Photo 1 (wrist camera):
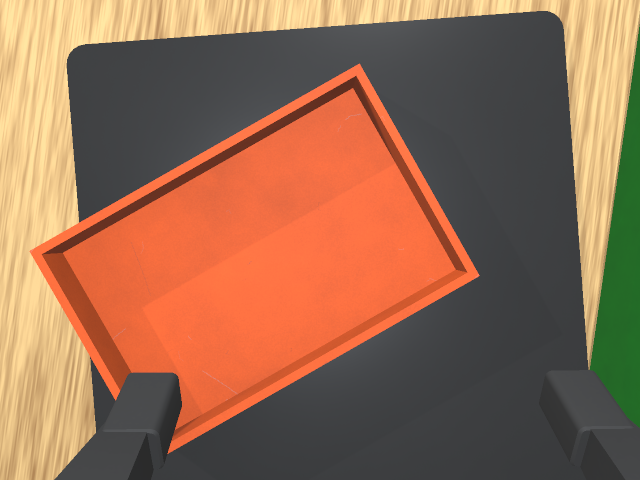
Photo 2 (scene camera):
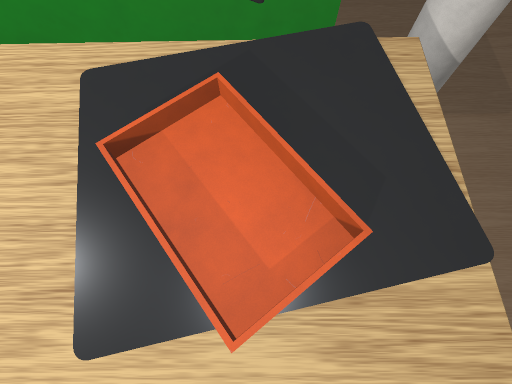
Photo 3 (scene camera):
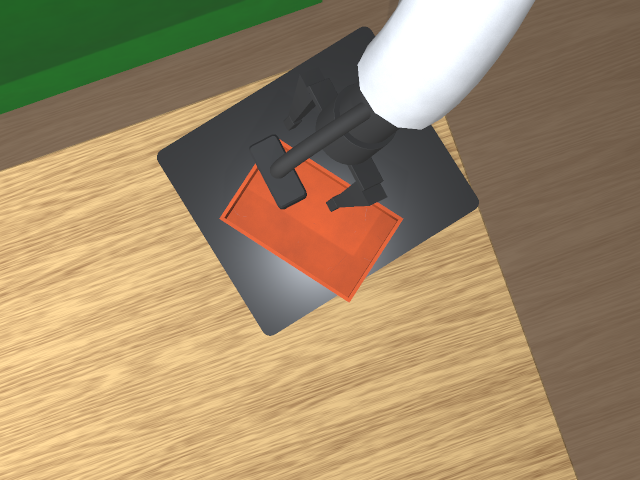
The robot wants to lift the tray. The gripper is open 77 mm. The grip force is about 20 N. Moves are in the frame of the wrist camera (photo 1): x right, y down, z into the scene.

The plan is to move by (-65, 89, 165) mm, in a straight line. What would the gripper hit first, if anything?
The table

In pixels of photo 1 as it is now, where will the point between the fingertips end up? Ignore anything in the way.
(210, 474)

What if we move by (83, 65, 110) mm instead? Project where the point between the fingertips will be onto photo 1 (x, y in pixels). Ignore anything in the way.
(540, 474)

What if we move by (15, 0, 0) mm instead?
(434, 389)

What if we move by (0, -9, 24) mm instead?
(354, 330)

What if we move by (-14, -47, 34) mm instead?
(300, 186)

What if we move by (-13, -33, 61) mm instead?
(308, 235)
